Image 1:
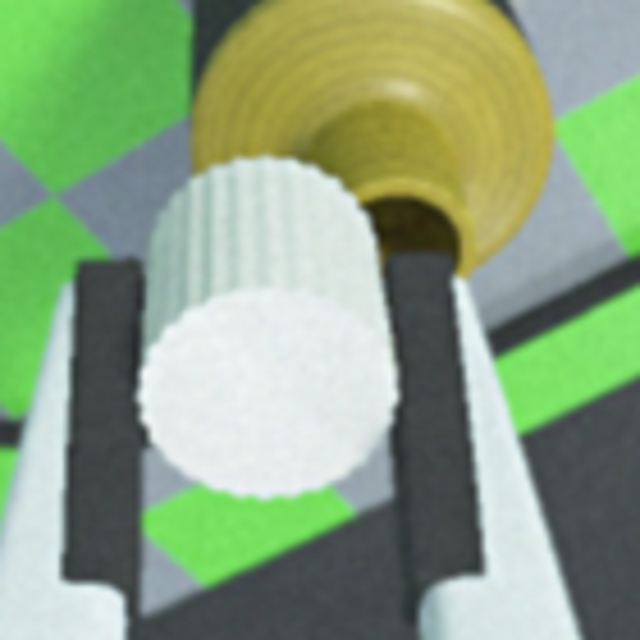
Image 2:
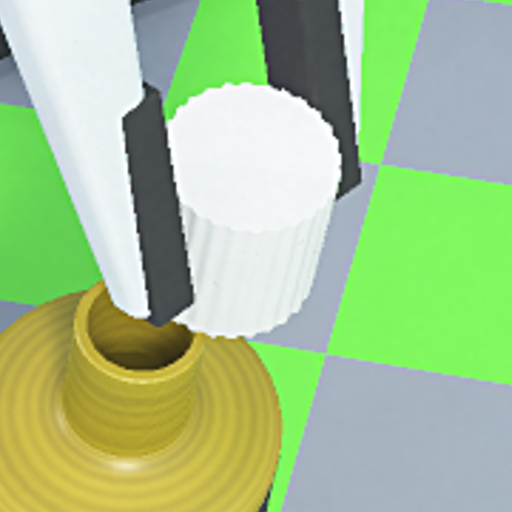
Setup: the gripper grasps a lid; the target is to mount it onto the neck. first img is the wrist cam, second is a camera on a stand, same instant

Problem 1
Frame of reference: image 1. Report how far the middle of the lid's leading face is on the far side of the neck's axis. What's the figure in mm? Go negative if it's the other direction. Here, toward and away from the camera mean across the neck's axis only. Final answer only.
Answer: -2.6
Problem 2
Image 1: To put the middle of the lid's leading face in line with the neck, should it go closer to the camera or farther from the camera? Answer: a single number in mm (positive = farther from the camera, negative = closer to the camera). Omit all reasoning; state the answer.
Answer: +2.6
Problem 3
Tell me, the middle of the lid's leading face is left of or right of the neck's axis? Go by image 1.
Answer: Left
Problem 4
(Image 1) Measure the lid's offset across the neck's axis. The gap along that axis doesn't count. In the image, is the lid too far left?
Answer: Yes
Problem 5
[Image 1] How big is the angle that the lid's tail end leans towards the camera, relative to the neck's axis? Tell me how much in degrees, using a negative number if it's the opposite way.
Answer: +1
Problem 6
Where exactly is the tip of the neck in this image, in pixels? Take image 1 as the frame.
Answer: (394, 253)
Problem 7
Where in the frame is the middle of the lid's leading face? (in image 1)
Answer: (262, 257)
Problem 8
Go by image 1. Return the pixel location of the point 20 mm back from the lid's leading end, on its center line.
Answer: (267, 376)
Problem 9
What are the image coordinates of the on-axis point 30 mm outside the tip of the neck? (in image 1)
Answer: (430, 441)
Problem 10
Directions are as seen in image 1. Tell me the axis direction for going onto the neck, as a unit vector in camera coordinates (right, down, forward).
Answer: [0.02, -0.58, 0.81]
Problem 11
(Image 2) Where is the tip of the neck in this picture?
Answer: (141, 324)
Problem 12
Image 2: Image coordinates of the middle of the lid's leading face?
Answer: (227, 263)
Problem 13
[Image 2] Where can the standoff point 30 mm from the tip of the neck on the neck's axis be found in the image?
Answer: (166, 184)
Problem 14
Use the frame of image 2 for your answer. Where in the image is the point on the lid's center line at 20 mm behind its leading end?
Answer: (248, 171)
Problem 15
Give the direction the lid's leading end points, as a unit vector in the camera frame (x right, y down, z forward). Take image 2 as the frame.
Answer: [-0.21, 0.67, 0.72]
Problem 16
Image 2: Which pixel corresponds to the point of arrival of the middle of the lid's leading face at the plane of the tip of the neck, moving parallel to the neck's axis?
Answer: (225, 272)
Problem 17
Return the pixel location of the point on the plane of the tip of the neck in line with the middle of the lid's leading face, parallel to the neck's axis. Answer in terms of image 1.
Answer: (261, 247)
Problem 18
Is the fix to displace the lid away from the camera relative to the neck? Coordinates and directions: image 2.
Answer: No
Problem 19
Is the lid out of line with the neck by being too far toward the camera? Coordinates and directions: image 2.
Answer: No
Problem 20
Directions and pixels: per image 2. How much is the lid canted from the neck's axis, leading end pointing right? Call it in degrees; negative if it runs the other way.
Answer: -1
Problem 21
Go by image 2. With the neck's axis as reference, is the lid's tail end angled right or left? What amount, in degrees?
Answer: Right, 1°
